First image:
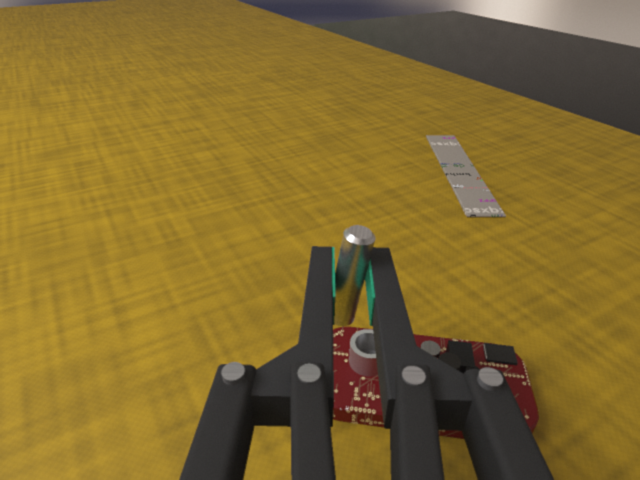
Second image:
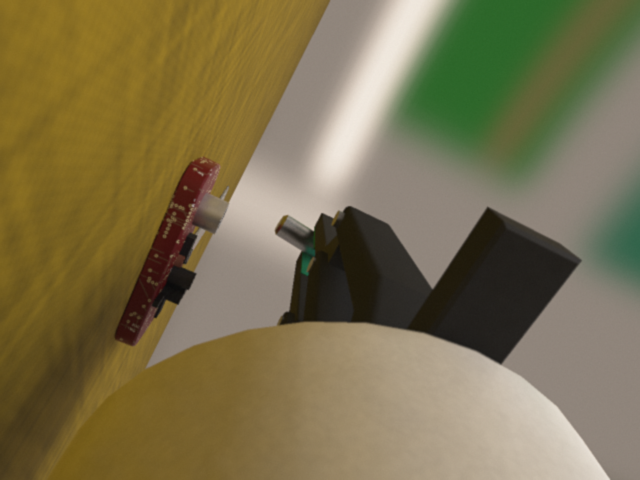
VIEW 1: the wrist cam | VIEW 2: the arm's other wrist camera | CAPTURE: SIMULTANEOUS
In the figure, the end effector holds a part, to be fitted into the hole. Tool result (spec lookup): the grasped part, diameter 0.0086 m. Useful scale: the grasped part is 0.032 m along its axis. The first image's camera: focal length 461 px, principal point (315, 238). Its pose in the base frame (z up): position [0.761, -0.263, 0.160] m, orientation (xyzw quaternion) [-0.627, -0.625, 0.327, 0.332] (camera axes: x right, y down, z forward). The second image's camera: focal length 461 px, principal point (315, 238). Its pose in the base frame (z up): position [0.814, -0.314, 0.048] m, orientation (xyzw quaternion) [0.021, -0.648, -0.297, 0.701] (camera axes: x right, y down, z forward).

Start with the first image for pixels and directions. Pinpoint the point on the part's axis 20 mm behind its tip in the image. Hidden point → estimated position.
(351, 267)

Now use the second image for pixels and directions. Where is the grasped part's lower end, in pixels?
(279, 223)

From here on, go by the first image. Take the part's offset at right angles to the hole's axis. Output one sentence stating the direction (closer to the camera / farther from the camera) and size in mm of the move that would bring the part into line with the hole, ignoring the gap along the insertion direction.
Move it 9 mm farther from the camera.

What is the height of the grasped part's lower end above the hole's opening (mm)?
19

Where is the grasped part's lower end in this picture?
(339, 318)

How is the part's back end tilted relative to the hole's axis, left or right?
Right

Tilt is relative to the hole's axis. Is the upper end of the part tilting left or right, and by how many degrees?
Right, 8 degrees

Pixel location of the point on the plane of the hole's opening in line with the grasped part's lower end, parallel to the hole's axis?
(337, 361)

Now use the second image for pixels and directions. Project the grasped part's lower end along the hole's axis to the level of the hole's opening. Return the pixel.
(229, 200)

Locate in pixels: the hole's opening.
(222, 218)

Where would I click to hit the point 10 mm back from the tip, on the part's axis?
(302, 237)

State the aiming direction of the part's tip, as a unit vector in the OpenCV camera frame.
[-0.83, -0.52, -0.19]

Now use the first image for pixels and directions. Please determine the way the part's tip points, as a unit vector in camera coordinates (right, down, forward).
[-0.14, 0.81, 0.57]

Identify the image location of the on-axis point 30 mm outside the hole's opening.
(376, 274)

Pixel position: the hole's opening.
(369, 343)
